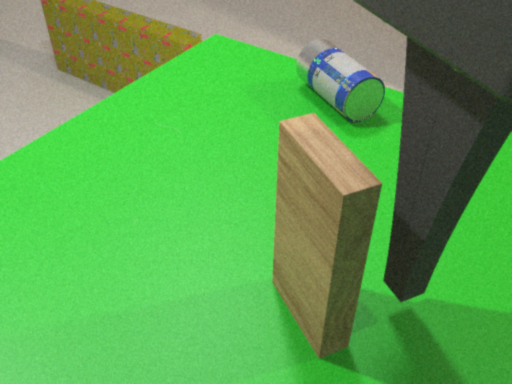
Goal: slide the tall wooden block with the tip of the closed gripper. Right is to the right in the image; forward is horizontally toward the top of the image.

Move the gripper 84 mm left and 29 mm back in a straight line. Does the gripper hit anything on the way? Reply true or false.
true
